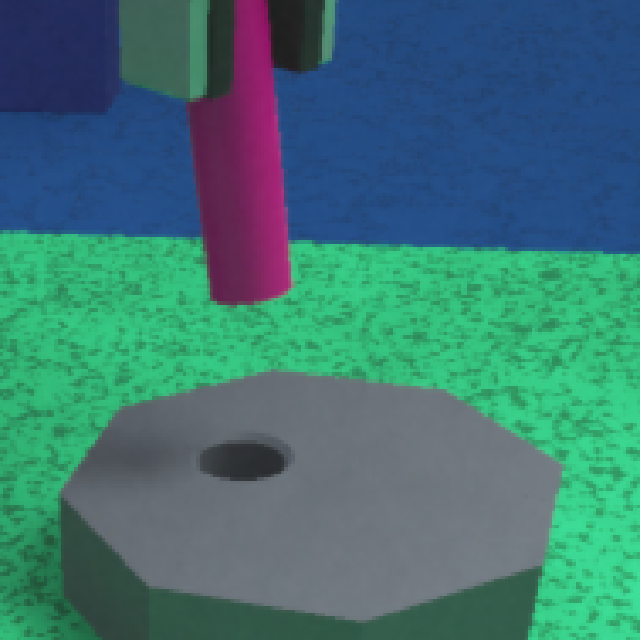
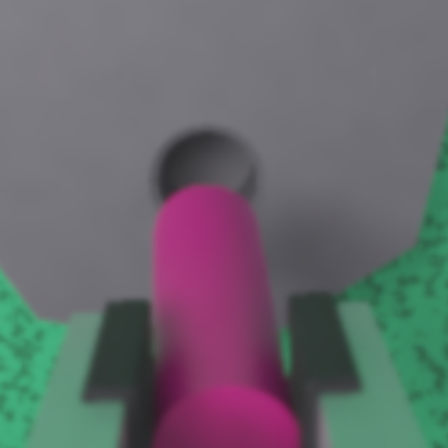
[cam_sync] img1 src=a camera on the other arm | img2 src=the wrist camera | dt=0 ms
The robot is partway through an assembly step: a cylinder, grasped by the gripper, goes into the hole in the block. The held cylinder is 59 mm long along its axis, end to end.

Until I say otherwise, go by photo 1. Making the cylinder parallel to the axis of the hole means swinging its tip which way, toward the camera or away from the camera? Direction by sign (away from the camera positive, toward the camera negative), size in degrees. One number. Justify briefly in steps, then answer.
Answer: If it were straight, the cylinder would be seen about 68° from end-on
It's seen about 74° from end-on
Its tail end leans 74 - 68 = 6° away from the camera, so its tip points toward the camera
Answer: 6

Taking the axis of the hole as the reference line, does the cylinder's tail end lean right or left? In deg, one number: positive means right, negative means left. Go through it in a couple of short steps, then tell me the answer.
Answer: Tip at [250, 291]
30 mm back along its center line: [235, 145]
If it were straight, that would be at [257, 147]
The difference has a component of 22.4 px left
At about 4.95 px/mm, that's 22.4 / 4.95 = 4.5 mm
Its tail end leans asin(4.5 / 30) = 9° that way, so its tip points right
Answer: -9
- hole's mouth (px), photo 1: [241, 455]
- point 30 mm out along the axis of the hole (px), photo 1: [247, 332]
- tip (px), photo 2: [206, 233]
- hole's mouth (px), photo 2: [207, 182]
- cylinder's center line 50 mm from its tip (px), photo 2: [222, 404]
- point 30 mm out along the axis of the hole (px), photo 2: [206, 221]
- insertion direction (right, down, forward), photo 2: [0.03, -0.30, 0.95]
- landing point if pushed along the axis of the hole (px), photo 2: [207, 180]
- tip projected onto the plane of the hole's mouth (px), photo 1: [243, 456]
